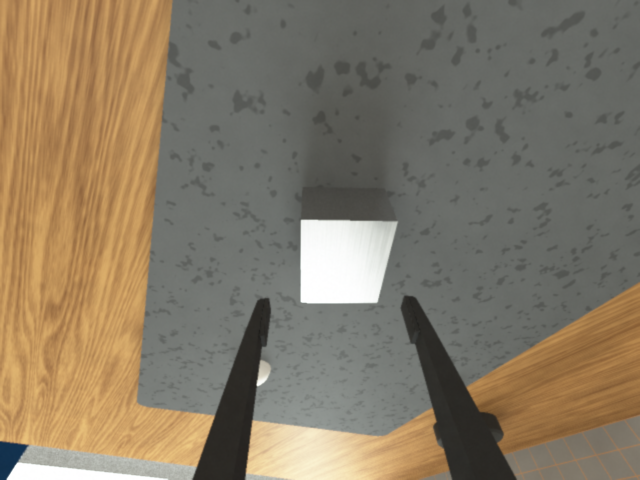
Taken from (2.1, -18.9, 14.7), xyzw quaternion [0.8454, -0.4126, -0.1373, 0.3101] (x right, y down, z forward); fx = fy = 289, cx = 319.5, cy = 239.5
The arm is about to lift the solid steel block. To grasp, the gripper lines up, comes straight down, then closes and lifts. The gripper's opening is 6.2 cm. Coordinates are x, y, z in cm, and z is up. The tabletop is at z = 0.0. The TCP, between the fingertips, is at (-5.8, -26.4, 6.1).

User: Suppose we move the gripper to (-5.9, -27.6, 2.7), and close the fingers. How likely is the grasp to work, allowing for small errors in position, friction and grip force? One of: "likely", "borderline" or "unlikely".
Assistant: likely
